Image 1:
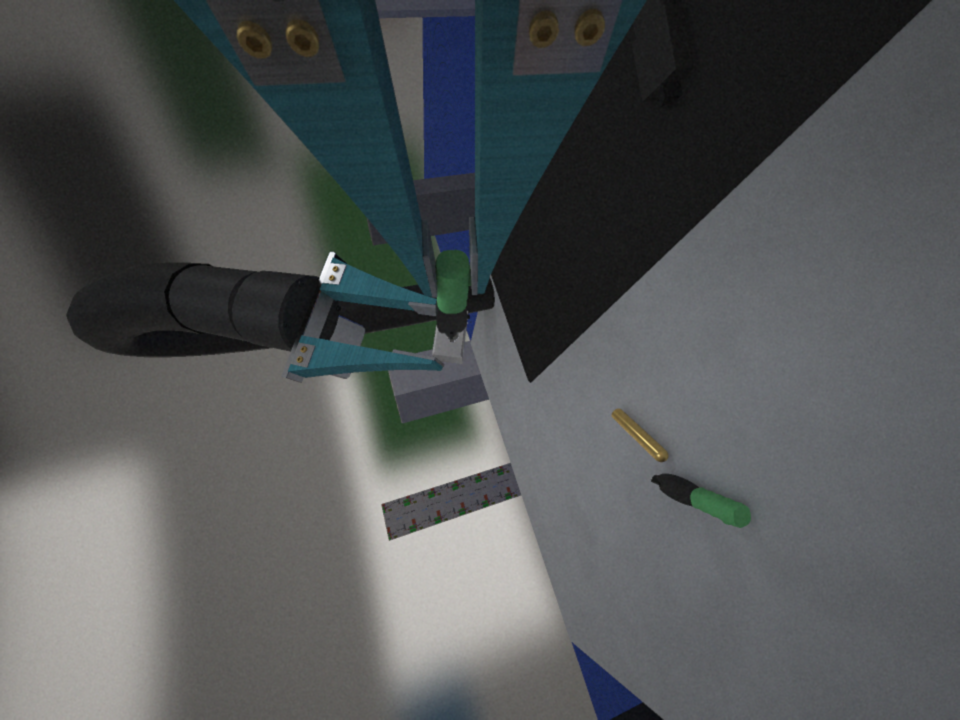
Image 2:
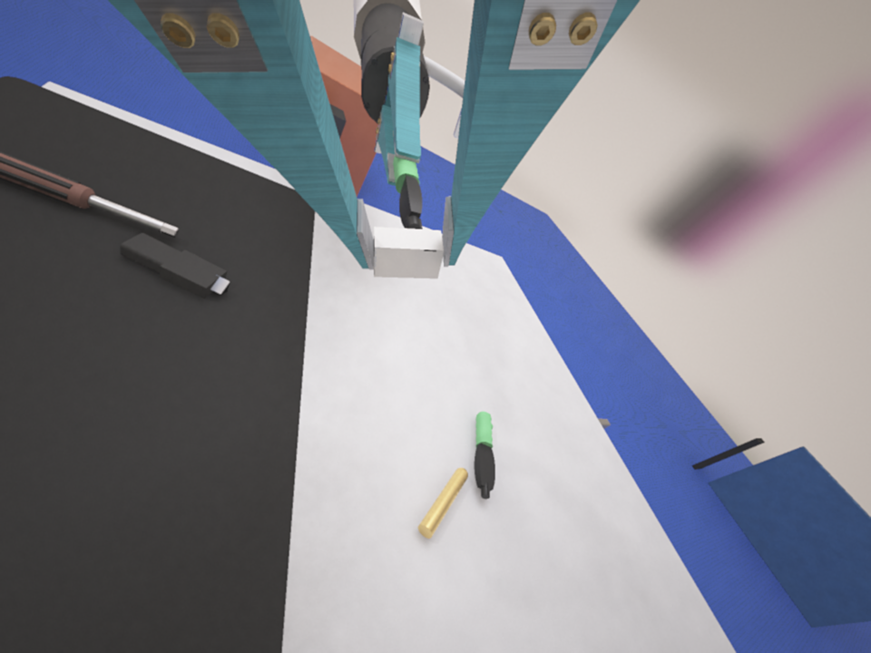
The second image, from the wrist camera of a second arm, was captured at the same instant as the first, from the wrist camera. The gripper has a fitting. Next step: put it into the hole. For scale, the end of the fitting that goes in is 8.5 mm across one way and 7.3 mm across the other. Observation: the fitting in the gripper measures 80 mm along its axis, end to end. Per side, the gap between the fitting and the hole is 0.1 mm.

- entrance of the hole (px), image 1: (452, 334)
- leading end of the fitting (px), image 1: (450, 332)
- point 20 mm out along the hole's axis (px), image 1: (452, 323)
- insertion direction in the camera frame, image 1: [-0.04, 0.28, 0.96]
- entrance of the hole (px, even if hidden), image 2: (409, 245)
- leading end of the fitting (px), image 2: (414, 228)
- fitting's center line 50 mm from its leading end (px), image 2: (407, 182)
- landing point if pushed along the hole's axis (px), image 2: (416, 245)
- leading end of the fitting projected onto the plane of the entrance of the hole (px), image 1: (451, 339)
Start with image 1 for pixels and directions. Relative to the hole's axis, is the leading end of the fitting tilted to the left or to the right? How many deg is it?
left, 2.5°
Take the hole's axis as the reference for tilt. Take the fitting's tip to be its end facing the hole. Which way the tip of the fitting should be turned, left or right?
It should be turned to the right.
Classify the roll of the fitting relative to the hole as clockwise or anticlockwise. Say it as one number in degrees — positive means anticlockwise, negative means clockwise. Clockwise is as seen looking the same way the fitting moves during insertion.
+11.9
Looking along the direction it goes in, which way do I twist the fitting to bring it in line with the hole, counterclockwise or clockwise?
Twist it 11.9° clockwise.
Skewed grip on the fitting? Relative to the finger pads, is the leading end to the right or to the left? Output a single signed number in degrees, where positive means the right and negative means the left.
-4.1
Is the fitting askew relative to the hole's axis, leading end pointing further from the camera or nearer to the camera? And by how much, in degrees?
further, 0.4°
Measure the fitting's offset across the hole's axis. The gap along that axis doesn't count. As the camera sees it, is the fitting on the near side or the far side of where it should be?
the near side
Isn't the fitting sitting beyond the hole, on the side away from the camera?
No
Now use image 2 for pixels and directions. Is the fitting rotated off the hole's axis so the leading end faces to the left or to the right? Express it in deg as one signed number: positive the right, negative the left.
+0.7
